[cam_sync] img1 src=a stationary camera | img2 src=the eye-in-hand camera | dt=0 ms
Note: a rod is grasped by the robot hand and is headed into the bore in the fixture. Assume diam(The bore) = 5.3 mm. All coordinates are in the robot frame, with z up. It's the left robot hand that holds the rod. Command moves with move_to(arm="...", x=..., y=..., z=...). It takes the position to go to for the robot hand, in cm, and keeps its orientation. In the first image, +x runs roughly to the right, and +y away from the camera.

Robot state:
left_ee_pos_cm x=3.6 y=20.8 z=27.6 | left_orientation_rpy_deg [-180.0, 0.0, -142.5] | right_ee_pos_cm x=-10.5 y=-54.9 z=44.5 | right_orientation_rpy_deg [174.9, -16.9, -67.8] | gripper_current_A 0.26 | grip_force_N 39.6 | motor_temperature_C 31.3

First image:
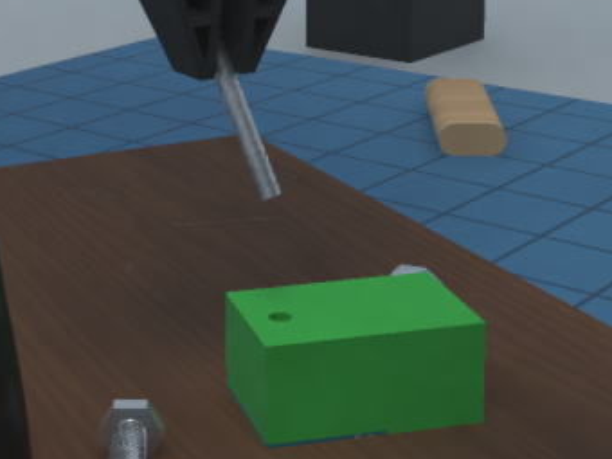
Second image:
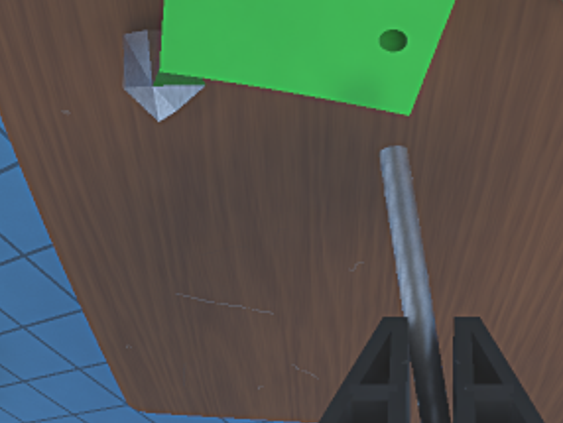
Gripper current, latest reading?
0.26 A
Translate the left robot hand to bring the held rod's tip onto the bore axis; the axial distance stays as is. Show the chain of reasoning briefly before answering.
Now at x=3.6 y=20.8 z=27.6
Move by x=0.2 y=-0.1 z=0.0
x: 3.6 + 0.2 = 3.8
y: 20.8 - 0.1 = 20.7
z: 27.6 + 0.0 = 27.6
Answer: move_to(arm="left", x=3.8, y=20.7, z=27.6)
